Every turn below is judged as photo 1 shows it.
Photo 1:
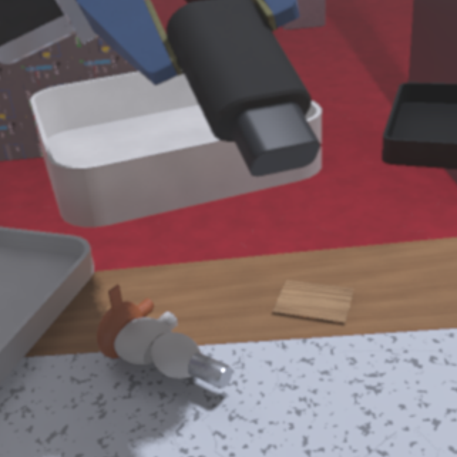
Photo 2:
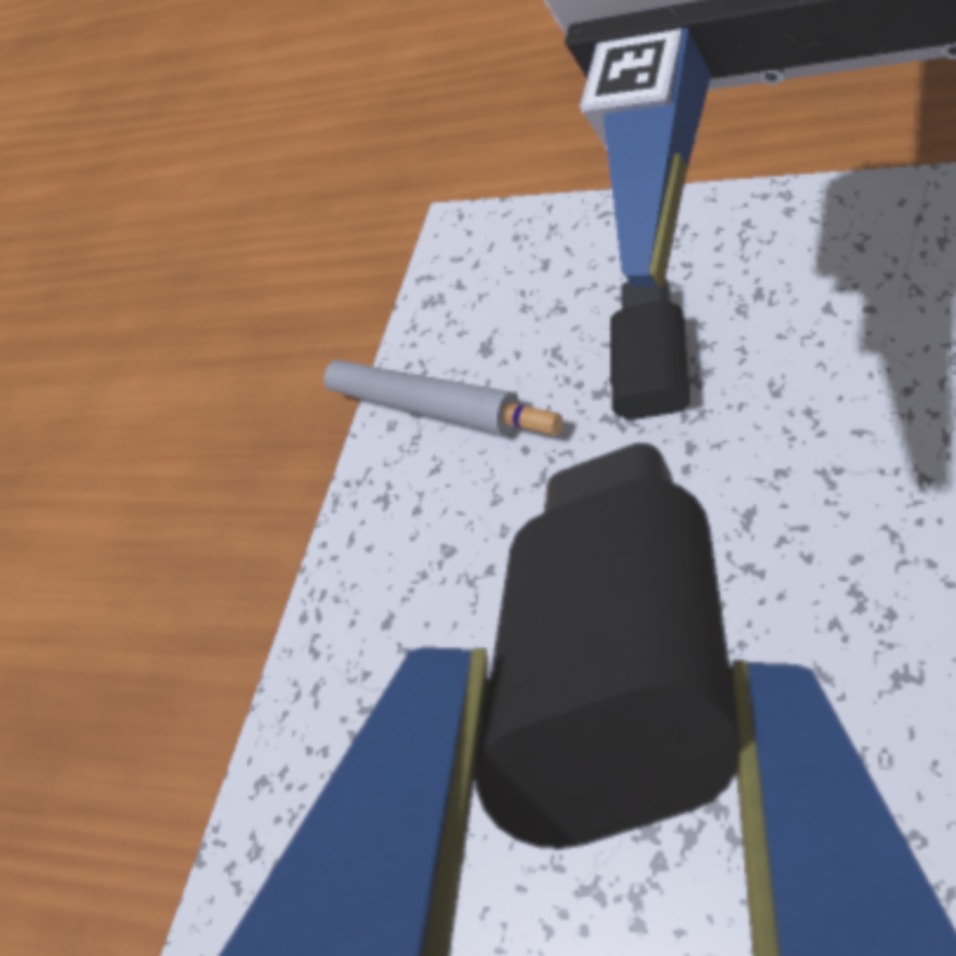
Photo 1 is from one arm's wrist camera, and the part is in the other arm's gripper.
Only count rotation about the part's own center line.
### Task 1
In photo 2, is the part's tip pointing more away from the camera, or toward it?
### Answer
away
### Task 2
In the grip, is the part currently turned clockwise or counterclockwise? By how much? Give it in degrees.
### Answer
25 degrees clockwise
